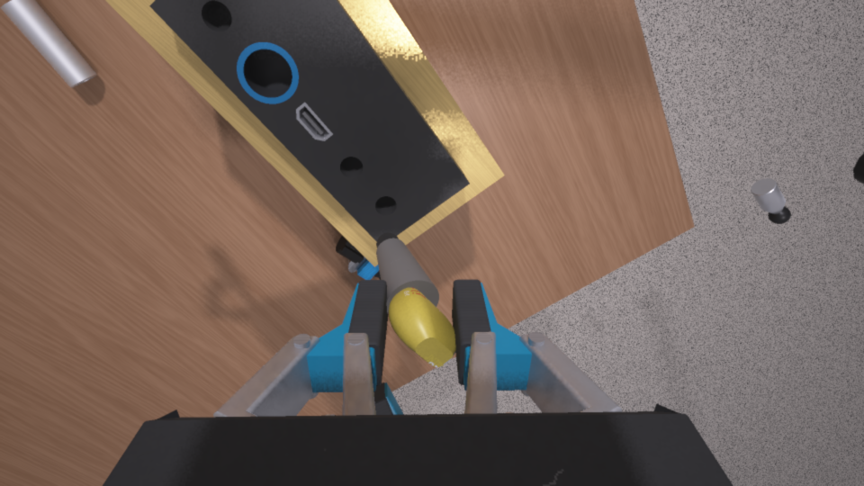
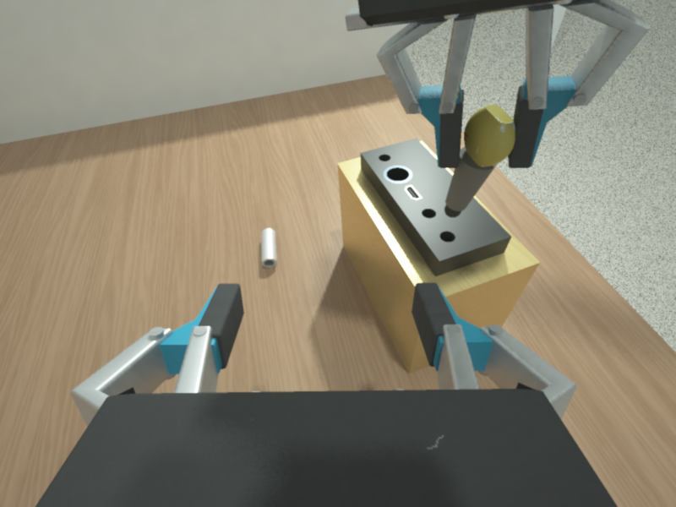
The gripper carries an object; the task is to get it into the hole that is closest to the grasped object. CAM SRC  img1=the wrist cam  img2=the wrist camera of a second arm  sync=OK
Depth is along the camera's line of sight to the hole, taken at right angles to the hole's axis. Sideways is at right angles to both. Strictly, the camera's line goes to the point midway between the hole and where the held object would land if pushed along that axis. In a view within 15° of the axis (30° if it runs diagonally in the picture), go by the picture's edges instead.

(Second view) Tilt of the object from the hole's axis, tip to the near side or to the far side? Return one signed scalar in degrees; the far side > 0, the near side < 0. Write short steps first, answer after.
Tip at (451, 212)
50 mm back along its center line: (484, 143)
If it were straight, that would be at (469, 139)
The difference has a component of 1.5 px to the near side
At about 1.11 px/mm, that's 1.5 / 1.11 = 1.4 mm
Its rear end leans asin(1.4 / 50) = 2° that way, so its tip points to the far side
=> 2

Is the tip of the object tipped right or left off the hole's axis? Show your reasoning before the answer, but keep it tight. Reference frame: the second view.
Tip at (451, 212)
50 mm back along its center line: (484, 143)
If it were straight, that would be at (469, 139)
The difference has a component of 15.7 px right
At about 2.12 px/mm, that's 15.7 / 2.12 = 7.4 mm
Its rear end leans asin(7.4 / 50) = 9° that way, so its tip points left
=> left

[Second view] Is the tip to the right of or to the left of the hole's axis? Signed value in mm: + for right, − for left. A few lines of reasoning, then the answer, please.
Tip at (451, 212), hole at (447, 236)
Gap along the axis ≈ 25.2 mm
Pushed straight in, it lands at (444, 240)
Its miss has a component of 2.0 px left
Scale that way ≈ 1.57 px/mm
Offset = 2.0 / 1.57 = 1.3 mm
=> -1.3

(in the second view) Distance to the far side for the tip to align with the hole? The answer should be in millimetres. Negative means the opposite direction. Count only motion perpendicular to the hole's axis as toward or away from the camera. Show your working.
The second view: tip at (451, 212), hole at (447, 236)
The first view: tip at (386, 240), hole at (385, 206)
Let g be the gap along the axis, d the offset away from the second view's camera, and s the offset to the right in the second view
s ≈ -1.3 mm
In the second view it looks 14.6 mm out along the axis: 0.7 g + 0.71 d = 14.6
In the first view it looks 14.7 mm out along the axis: 0.44 g - 0.88 d + 0.18 s = 14.7
Solving: g = 25.3 mm, d = -4.3 mm
=> 4.3

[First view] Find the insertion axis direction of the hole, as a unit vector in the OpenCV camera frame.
[-0.16, -0.51, 0.85]

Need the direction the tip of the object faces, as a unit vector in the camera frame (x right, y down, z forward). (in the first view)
[-0.30, -0.53, 0.79]

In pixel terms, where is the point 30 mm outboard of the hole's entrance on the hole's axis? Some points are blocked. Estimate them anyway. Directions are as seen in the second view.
(456, 202)

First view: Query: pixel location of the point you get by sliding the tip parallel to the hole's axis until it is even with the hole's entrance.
(382, 214)
